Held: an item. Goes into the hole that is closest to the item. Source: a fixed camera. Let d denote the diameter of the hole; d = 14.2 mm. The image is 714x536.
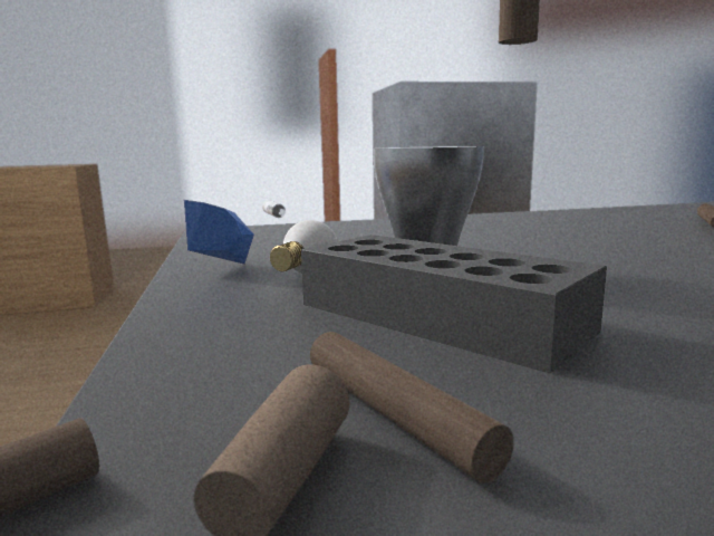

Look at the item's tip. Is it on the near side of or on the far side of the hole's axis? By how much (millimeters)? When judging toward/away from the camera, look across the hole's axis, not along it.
Near side, 0.3 mm

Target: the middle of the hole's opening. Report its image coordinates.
(506, 262)

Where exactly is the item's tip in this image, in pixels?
(517, 41)

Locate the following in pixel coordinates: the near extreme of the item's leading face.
(517, 38)

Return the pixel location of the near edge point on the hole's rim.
(506, 266)

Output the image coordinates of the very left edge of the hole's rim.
(488, 261)

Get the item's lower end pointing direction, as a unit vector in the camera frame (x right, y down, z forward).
[0.02, 0.97, 0.23]

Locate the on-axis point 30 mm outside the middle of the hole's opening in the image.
(510, 184)

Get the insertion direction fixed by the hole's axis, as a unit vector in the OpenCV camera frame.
[0.02, 0.97, 0.23]

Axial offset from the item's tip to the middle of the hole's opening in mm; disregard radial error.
79.7 mm

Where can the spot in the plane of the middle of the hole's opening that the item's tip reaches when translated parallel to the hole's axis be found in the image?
(507, 262)

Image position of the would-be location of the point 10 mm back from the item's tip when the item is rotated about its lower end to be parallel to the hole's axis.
(519, 10)
